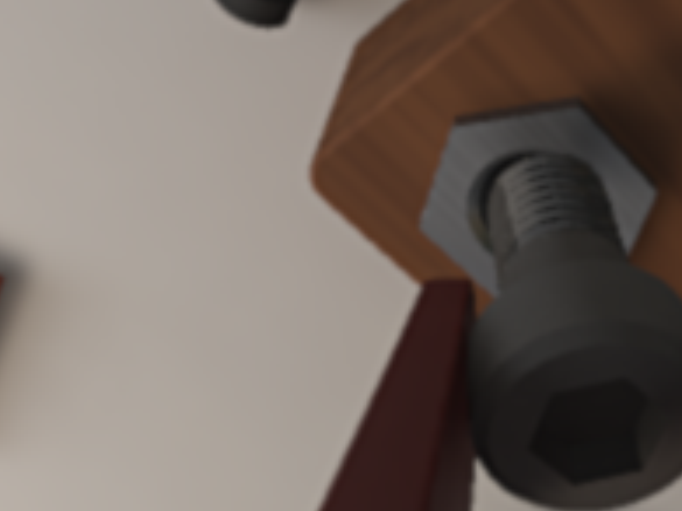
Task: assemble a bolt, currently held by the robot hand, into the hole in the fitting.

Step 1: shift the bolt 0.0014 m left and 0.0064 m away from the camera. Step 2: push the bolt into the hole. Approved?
No. Swing the bolt's back end 7° left, pivoting on its tip. Then make that move, and slide it straight in.
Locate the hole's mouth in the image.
(537, 210)
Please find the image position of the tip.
(548, 204)
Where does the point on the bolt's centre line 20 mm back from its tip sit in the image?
(567, 291)
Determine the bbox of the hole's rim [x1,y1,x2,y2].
[477, 157, 596, 260]
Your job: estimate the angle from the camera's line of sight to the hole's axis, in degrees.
31
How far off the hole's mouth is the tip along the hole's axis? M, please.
0.0089 m
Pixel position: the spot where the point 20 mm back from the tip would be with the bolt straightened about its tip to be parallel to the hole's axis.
(545, 294)
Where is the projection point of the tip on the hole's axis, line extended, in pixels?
(535, 245)
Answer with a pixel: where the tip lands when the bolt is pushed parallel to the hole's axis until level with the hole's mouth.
(549, 170)
